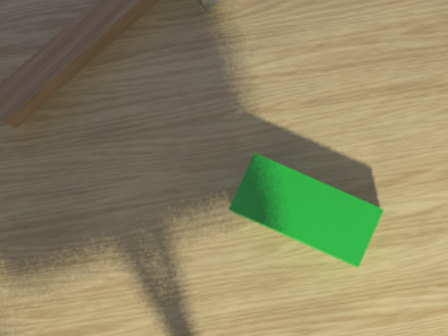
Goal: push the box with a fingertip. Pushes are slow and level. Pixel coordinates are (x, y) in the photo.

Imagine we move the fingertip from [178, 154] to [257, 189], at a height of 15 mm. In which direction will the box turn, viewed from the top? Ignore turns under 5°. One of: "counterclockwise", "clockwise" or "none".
none
